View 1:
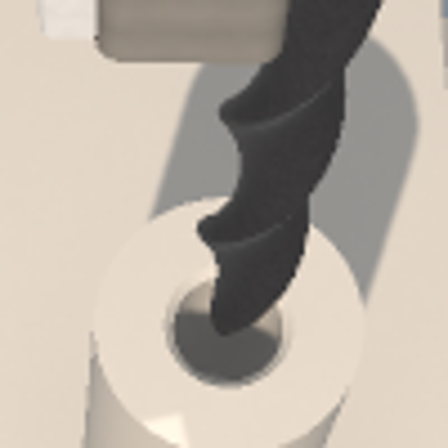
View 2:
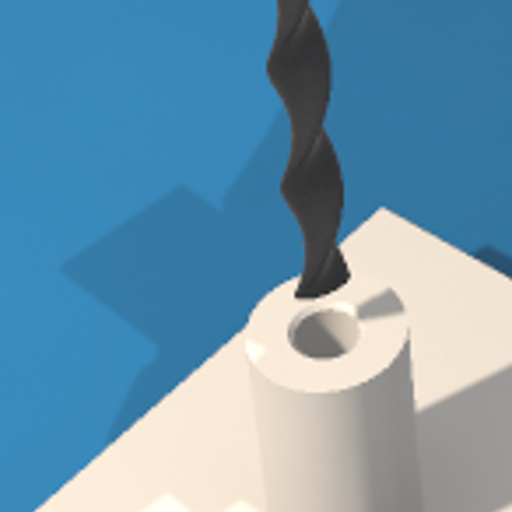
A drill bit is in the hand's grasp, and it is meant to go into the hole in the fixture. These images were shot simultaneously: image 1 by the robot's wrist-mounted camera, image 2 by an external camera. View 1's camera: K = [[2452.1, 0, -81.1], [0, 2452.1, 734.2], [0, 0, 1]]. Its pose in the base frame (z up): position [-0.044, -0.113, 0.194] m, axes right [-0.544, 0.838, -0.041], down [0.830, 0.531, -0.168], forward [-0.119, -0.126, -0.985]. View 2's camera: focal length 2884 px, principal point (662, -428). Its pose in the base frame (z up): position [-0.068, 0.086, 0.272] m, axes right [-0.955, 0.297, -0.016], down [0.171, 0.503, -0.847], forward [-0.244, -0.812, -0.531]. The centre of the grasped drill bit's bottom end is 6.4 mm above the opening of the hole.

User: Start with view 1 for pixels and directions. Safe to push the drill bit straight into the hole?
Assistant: Yes. It's lined up and straight, so push it straight in.
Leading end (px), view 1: (237, 288)
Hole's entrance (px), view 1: (228, 325)
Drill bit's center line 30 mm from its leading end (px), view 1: (291, 73)
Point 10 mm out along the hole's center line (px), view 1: (242, 269)
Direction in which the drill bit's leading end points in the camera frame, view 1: [0.04, 0.17, 0.98]
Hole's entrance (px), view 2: (326, 329)
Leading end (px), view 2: (322, 285)
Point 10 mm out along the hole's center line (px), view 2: (319, 261)
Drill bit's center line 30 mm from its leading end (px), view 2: (298, 66)
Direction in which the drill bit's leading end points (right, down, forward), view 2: [0.02, 0.85, 0.53]
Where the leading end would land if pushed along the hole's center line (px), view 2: (327, 329)
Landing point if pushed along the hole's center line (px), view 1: (229, 323)
